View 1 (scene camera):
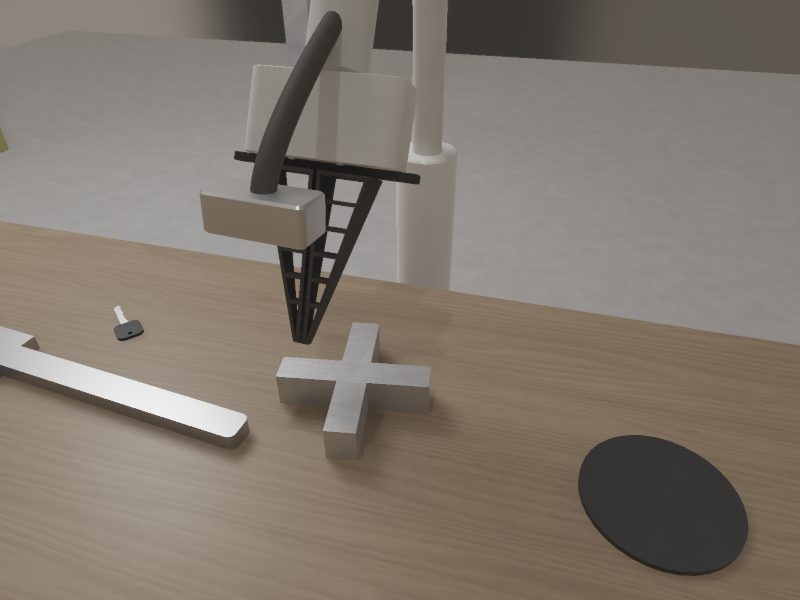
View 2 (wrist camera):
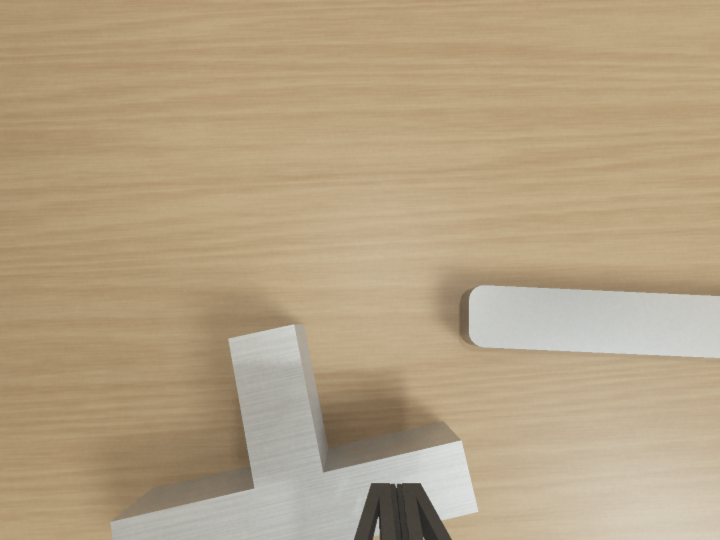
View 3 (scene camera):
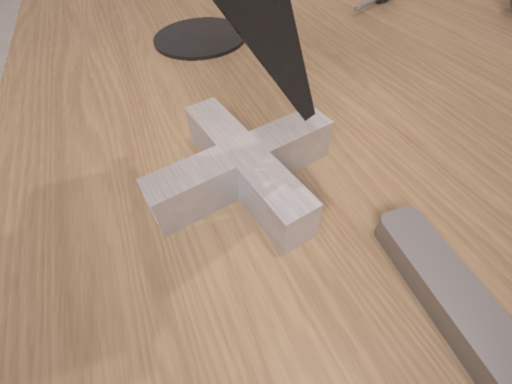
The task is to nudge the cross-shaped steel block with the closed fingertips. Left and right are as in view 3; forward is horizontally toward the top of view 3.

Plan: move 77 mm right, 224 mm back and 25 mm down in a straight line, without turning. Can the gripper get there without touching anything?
Yes
